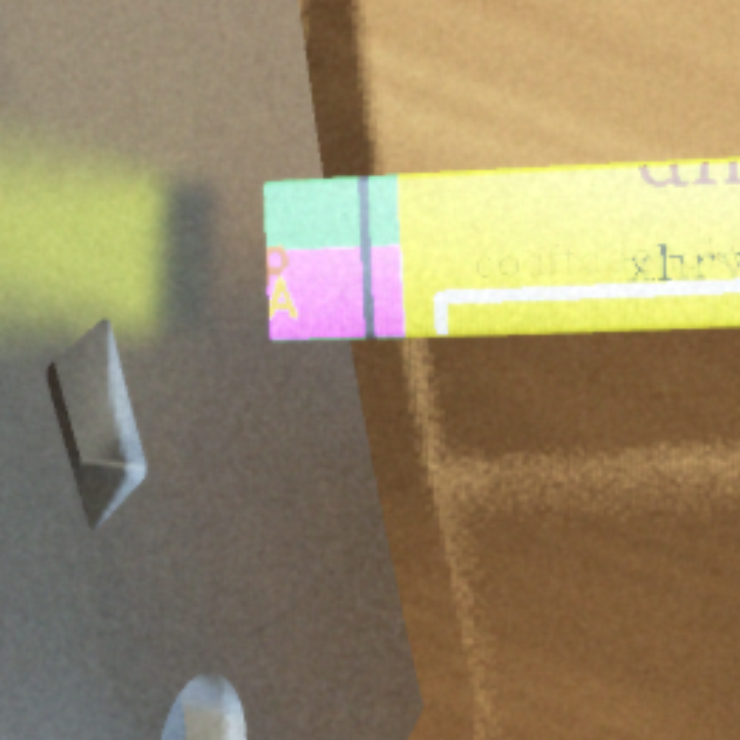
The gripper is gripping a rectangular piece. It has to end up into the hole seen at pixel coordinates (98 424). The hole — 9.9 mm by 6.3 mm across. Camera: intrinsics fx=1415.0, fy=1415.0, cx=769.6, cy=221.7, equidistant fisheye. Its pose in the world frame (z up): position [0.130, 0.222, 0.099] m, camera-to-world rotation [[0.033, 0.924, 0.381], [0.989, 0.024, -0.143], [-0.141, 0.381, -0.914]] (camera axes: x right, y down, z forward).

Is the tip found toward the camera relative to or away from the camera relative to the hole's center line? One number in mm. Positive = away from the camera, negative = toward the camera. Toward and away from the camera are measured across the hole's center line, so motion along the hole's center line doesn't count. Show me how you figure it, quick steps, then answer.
Tip at [285, 260], hole at [98, 424]
Gap along the axis ≈ 3.7 mm
Pushed straight in, it lands at [233, 258]
Its miss has a component of 125.8 px away from the camera
Scale that way ≈ 9.08 px/mm
Offset = 125.8 / 9.08 = 13.9 mm
Answer: +13.9

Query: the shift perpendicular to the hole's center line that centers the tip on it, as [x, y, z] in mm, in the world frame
[2.1, 0.0, 16.9]

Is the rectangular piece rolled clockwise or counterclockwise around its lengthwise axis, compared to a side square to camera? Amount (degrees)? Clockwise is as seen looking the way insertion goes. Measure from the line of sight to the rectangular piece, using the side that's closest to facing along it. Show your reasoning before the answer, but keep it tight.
Across its tip, its midline runs from [281, 182] to [289, 338]
Square to the camera, that would run from [282, 182] to [288, 338]
So it's rolled about 1° counterclockwise
Answer: Counterclockwise, 1 degree

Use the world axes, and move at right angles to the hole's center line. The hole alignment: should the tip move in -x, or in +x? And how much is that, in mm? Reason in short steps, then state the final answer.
Move down in the image ≈ 10.0 mm, along [0.88, 0.00, 0.48]
Move away from the camera ≈ -13.9 mm, along [0.48, 0.00, -0.88]
x: 10.0 × 0.88 + -13.9 × 0.48 = 2.1 mm
Answer: +x, 2.1 mm

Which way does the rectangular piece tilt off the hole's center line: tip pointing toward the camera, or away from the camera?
Toward

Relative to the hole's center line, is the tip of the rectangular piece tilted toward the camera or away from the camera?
Toward

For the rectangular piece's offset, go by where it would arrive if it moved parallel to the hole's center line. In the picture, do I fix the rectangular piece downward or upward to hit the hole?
Fix it downward in the picture.

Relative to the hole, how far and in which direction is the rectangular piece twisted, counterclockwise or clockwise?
It's twisted 22° clockwise.

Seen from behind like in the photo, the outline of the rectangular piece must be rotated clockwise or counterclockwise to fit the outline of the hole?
counterclockwise

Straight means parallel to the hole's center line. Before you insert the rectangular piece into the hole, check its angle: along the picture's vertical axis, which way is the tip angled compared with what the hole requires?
Down

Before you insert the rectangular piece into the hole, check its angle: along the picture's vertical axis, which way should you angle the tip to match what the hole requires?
Up

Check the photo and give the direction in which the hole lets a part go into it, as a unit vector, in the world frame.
[0.00, -1.00, 0.00]

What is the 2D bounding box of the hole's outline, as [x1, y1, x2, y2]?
[43, 314, 148, 535]

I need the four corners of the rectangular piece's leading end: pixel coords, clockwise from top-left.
[263, 181], [298, 183], [305, 334], [271, 342]

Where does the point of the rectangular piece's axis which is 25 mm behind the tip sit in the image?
[691, 243]

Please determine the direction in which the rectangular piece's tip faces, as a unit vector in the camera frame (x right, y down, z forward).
[-1.00, 0.04, 0.03]

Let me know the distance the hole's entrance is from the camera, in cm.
7.8 cm

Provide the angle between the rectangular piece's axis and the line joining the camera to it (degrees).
68 degrees

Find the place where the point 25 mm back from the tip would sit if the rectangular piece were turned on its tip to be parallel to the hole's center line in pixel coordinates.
[685, 274]
